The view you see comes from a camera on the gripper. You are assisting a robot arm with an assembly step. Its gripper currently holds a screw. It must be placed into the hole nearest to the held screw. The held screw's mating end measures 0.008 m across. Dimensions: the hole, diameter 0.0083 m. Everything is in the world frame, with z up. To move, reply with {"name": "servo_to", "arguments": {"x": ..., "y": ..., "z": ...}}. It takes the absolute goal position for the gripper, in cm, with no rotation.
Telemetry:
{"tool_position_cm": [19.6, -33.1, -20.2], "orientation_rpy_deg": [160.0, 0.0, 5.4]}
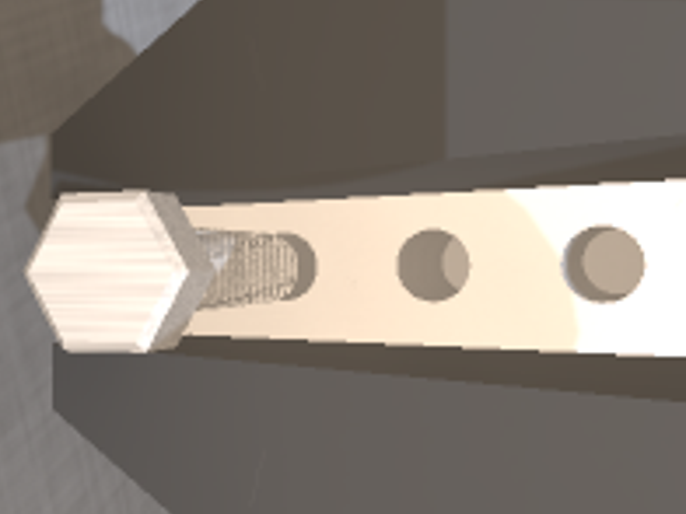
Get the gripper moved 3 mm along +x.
{"name": "servo_to", "arguments": {"x": 19.9, "y": -33.1, "z": -20.2}}
